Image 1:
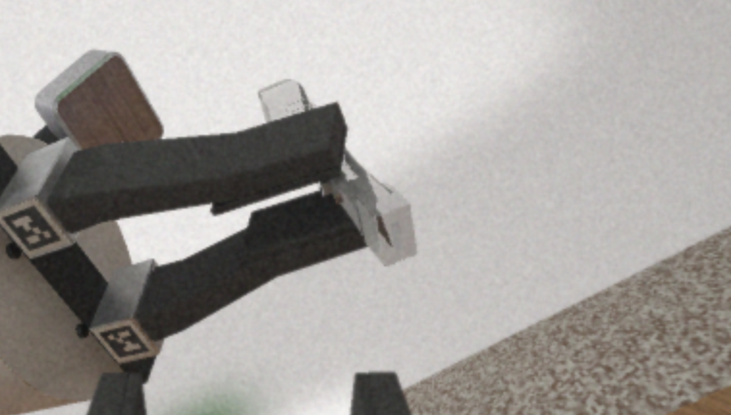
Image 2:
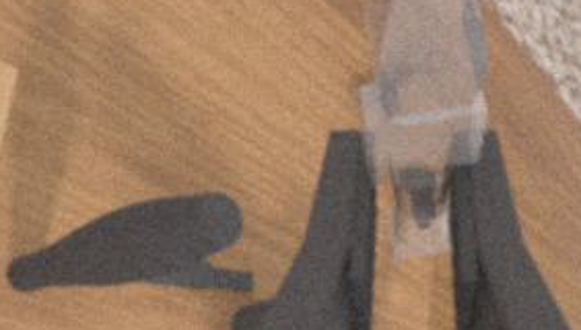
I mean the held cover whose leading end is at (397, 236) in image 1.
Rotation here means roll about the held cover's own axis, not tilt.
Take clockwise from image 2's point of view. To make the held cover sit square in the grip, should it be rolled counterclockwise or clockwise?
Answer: Clockwise
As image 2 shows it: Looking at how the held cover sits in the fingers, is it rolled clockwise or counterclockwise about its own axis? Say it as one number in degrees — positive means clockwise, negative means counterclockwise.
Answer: -9.9
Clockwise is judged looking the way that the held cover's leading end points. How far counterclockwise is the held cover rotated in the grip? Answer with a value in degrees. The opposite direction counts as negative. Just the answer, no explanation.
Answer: 9.9
